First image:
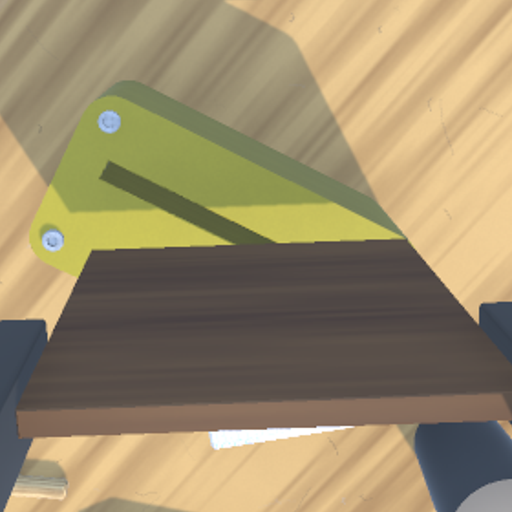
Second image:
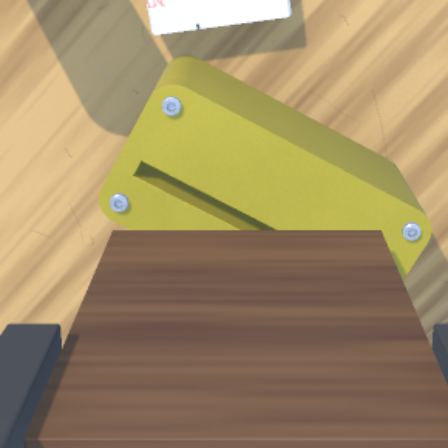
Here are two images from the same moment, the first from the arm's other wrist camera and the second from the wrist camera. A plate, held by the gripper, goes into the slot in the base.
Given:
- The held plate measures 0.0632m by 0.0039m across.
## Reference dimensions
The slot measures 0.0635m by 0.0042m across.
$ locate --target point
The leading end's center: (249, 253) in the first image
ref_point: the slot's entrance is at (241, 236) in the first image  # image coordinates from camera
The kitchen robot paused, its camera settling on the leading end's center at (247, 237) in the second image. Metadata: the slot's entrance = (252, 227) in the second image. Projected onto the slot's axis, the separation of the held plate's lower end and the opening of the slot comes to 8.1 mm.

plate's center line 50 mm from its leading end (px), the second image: (246, 376)
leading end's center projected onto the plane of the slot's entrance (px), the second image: (247, 222)
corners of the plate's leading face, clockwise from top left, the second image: (112, 229), (381, 229), (380, 245), (113, 245)
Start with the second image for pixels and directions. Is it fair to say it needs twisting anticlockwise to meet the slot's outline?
No
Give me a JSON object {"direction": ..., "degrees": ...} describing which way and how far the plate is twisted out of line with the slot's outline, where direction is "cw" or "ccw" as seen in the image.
{"direction": "ccw", "degrees": 29}
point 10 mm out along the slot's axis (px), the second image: (252, 246)
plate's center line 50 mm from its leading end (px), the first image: (265, 359)
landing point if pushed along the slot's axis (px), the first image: (247, 241)
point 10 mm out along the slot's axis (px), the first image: (242, 250)
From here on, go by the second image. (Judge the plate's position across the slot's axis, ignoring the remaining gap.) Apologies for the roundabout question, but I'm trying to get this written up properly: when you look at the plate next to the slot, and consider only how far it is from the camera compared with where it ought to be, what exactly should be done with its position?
Move it farther from the camera
